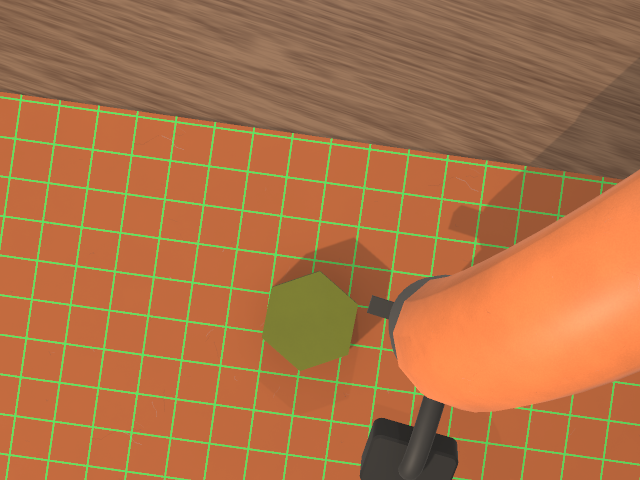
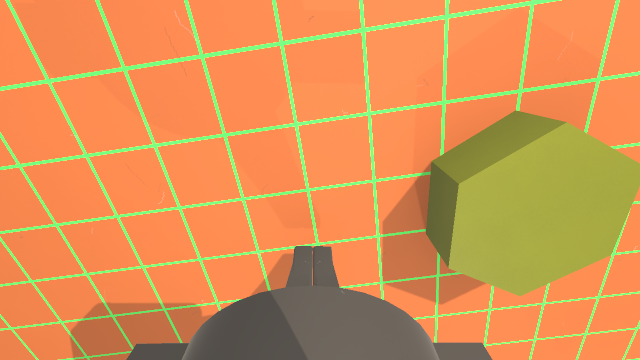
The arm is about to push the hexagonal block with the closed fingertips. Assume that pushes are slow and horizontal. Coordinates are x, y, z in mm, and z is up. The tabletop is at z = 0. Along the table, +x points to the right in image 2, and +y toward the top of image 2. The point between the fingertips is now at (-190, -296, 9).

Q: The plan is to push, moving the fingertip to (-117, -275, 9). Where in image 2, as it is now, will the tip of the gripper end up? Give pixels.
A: (476, 209)

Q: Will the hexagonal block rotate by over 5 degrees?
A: No.
